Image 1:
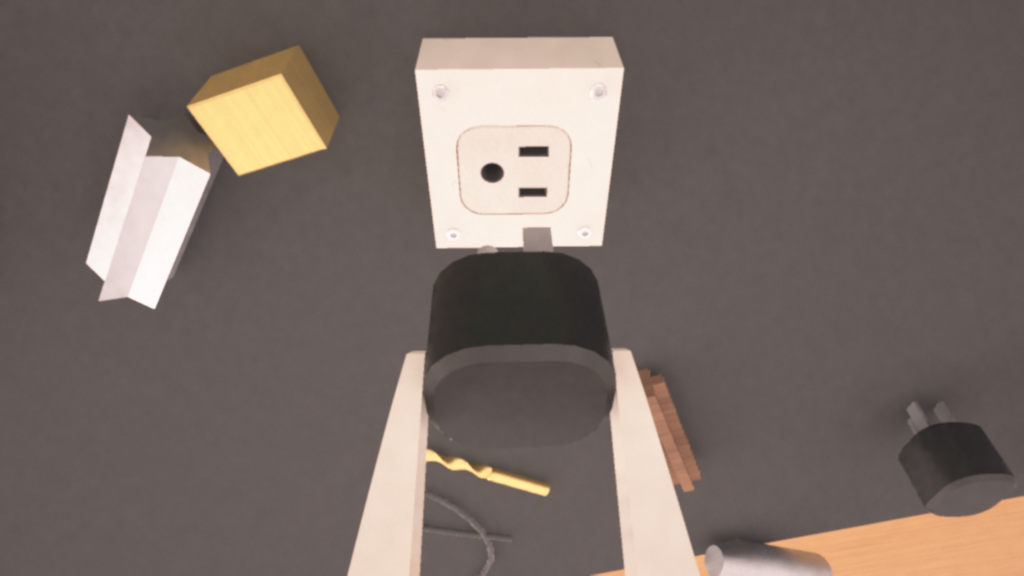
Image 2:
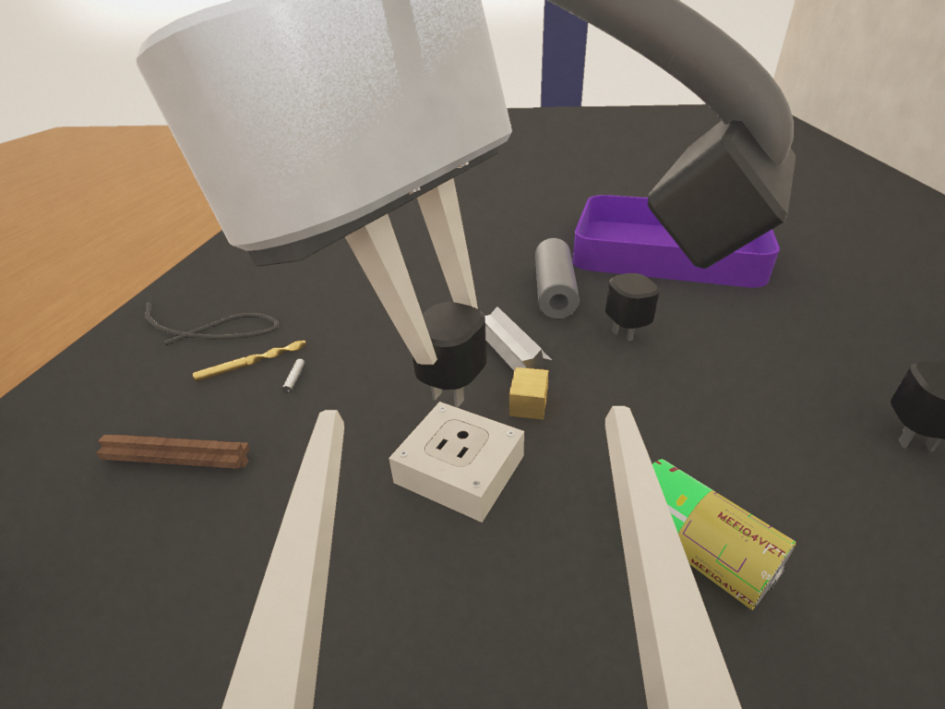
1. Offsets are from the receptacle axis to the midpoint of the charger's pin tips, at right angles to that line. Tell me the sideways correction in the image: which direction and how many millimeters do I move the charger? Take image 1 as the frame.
Right, 0.8 mm
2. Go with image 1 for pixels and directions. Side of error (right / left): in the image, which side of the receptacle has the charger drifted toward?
Left
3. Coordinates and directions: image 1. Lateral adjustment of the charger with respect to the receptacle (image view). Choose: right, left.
Right
